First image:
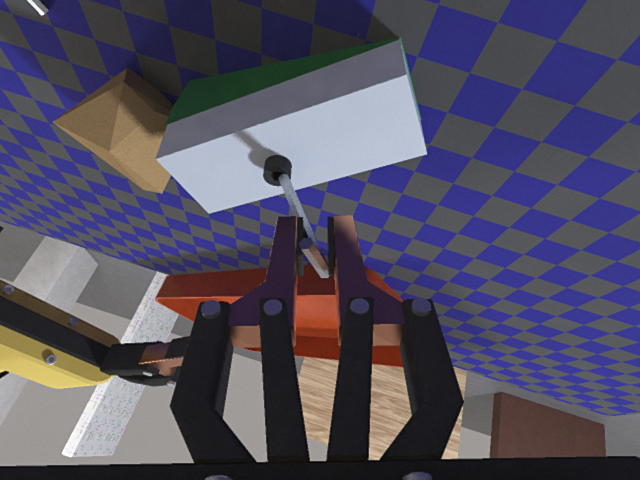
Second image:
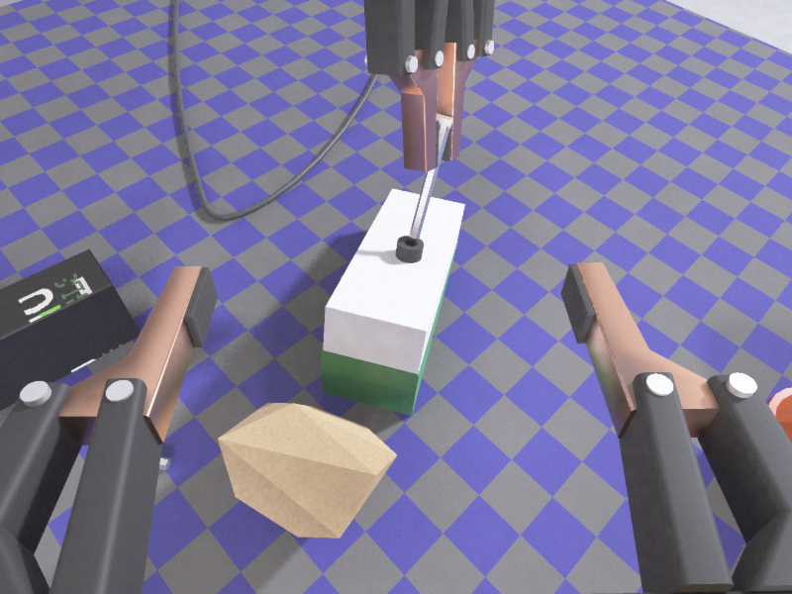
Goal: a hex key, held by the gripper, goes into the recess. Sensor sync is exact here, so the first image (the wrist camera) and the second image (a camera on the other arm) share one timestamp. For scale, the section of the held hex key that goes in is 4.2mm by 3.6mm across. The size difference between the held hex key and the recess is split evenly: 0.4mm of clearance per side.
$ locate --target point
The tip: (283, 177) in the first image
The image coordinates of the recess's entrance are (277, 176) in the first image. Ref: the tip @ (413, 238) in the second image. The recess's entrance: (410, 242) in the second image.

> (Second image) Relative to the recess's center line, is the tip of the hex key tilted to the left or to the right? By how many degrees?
left, 6°

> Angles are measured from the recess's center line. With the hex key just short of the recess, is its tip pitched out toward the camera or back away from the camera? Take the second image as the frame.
Out toward the camera

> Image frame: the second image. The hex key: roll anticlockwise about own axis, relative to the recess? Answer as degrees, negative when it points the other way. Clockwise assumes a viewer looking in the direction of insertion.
-3

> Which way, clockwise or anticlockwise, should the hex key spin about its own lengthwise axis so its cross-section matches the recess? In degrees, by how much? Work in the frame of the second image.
anticlockwise, 3°

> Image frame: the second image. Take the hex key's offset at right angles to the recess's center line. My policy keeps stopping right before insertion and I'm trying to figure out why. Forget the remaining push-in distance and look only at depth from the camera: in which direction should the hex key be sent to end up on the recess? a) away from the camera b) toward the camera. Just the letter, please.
b

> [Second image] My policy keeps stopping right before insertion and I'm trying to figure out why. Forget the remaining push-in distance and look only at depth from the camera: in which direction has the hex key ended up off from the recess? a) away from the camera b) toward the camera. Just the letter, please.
a

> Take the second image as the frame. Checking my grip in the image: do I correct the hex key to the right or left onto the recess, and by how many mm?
Left, 0.9 mm

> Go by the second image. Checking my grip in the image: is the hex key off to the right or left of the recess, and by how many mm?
Right, 0.9 mm
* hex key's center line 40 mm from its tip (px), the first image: (319, 259)
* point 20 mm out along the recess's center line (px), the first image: (272, 219)
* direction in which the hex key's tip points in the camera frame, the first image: [-0.33, -0.73, 0.60]
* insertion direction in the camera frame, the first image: [0.01, -0.81, 0.58]
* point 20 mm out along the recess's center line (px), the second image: (418, 195)
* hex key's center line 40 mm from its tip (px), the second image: (442, 132)
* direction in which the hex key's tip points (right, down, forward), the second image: [-0.25, 0.92, 0.30]
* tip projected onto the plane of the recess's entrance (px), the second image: (413, 239)
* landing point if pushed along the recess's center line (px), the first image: (283, 176)

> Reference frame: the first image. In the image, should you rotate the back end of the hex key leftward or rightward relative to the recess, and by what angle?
Leftward, 19°

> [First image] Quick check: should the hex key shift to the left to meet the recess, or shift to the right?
It should shift to the left.
